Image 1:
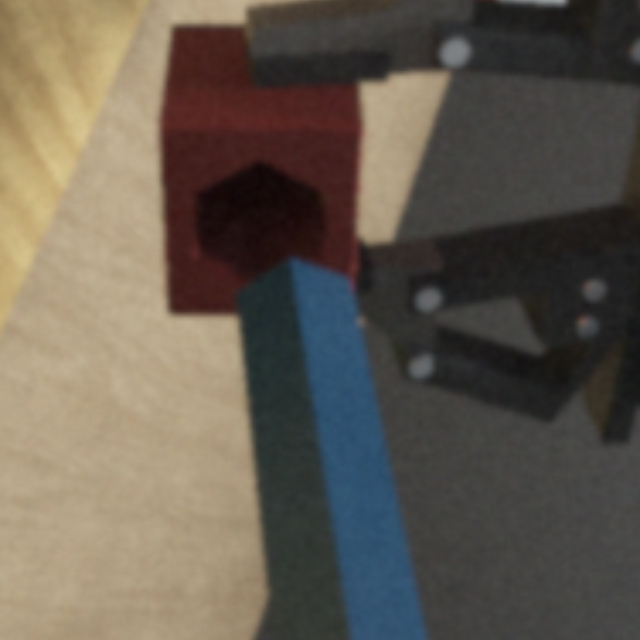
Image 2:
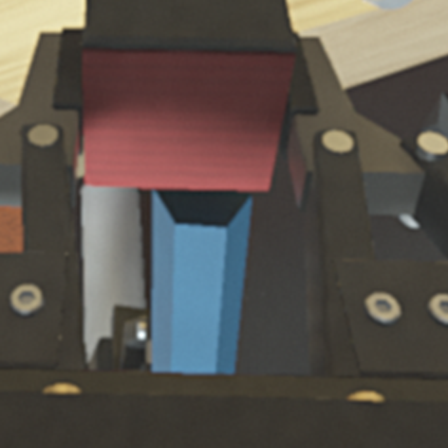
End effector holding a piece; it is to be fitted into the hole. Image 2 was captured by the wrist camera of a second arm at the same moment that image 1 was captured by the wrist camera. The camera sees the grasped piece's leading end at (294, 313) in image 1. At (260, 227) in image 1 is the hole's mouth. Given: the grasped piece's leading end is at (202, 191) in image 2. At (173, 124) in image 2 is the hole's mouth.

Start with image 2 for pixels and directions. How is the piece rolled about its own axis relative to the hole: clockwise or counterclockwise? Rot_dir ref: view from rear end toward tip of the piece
counterclockwise
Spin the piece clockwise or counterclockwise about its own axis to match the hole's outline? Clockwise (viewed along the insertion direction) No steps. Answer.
clockwise
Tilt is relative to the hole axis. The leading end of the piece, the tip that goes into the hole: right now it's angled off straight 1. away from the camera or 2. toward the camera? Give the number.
1
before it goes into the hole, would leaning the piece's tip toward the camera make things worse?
no
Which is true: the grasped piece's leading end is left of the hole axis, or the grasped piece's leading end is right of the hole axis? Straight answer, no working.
right
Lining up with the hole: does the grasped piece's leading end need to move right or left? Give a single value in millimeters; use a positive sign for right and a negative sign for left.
-7.3
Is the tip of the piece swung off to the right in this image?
No.
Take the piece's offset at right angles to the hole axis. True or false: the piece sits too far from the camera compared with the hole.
False
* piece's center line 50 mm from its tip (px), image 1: (330, 537)
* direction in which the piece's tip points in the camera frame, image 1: [-0.07, -0.71, 0.70]
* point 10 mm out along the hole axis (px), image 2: (171, 155)
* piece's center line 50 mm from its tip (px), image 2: (195, 329)
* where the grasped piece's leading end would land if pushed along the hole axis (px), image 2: (207, 147)
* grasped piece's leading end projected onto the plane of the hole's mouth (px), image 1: (293, 263)
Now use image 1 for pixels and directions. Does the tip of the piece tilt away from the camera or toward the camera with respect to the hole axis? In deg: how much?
toward, 2 degrees
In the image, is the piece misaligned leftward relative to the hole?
No
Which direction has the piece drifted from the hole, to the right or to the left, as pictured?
It has drifted to the right.
